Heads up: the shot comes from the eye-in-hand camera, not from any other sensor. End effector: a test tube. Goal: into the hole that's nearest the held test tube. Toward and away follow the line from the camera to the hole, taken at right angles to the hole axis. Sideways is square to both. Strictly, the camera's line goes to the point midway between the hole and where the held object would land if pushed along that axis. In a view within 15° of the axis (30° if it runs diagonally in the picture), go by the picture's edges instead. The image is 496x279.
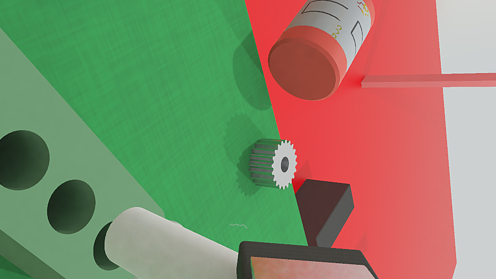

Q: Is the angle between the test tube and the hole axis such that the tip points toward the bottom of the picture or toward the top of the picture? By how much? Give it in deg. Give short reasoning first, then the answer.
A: Tip at (127, 234)
20 mm back along its center line: (180, 262)
If it were straight, that would be at (182, 248)
The difference has a component of 14.2 px toward the bottom of the picture
At about 4.32 px/mm, that's 14.2 / 4.32 = 3.3 mm
Its back end leans asin(3.3 / 20) = 9° that way, so its tip points toward the top of the picture
Final answer: up, 9°
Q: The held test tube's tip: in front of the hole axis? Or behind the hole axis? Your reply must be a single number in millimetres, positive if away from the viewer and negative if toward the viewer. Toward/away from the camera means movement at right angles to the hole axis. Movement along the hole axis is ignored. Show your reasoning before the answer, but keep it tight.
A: Tip at (127, 234), hole at (72, 206)
Gap along the axis ≈ 29.7 mm
Pushed straight in, it lands at (61, 217)
Its miss has a component of 7.3 px toward the viewer
Scale that way ≈ 2.8 px/mm
Offset = 7.3 / 2.8 = 2.6 mm
Final answer: -2.6
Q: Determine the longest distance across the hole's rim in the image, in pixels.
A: 57 px
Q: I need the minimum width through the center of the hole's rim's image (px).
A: 46 px
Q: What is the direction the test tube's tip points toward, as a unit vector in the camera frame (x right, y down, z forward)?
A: [-0.80, -0.21, 0.57]
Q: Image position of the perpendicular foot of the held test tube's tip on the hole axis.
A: (138, 221)
